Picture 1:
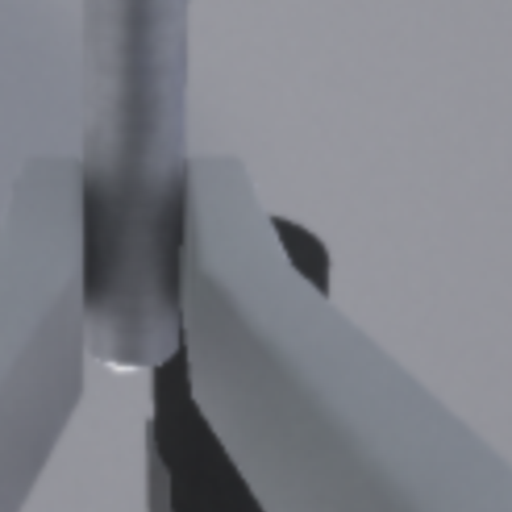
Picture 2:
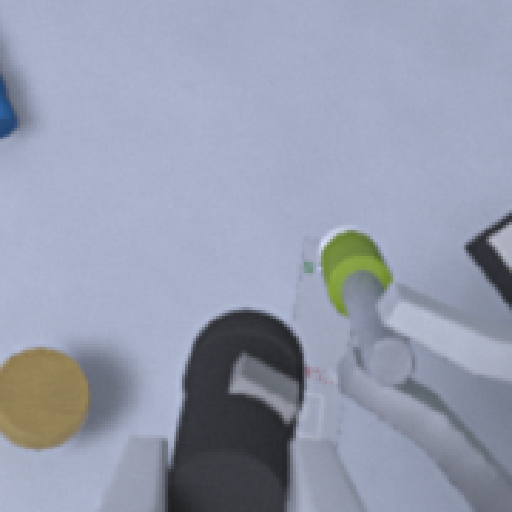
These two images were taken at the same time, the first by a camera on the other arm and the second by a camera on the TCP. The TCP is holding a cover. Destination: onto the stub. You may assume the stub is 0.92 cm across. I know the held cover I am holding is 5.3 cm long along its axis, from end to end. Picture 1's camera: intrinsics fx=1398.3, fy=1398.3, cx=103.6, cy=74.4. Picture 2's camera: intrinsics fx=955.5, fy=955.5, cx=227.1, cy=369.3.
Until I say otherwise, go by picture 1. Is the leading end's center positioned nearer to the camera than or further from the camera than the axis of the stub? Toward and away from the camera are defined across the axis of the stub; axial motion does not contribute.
further

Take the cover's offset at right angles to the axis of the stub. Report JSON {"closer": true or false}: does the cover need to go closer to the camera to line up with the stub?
{"closer": true}

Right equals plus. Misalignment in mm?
10.5 mm

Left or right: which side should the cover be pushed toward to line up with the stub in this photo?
left

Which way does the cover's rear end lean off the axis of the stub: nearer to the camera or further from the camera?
further

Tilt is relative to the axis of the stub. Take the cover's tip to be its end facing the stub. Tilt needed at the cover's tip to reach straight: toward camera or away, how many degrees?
Away, 3°

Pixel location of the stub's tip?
(131, 347)

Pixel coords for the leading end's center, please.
(235, 253)

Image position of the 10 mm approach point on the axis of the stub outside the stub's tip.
(130, 436)

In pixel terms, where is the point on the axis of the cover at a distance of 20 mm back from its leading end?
(232, 402)

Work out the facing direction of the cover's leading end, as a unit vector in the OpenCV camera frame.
[-0.02, -0.92, -0.38]

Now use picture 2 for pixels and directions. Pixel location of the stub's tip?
(390, 364)

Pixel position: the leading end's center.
(247, 363)

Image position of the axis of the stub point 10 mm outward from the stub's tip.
(398, 384)

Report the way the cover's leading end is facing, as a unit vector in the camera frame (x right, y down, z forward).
[0.07, -0.35, 0.93]

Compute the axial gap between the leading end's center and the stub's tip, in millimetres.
1.6

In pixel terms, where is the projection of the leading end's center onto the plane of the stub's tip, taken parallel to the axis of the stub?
(247, 360)

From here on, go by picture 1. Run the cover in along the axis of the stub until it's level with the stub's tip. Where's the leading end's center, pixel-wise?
(236, 240)

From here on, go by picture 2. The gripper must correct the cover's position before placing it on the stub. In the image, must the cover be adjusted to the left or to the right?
To the right
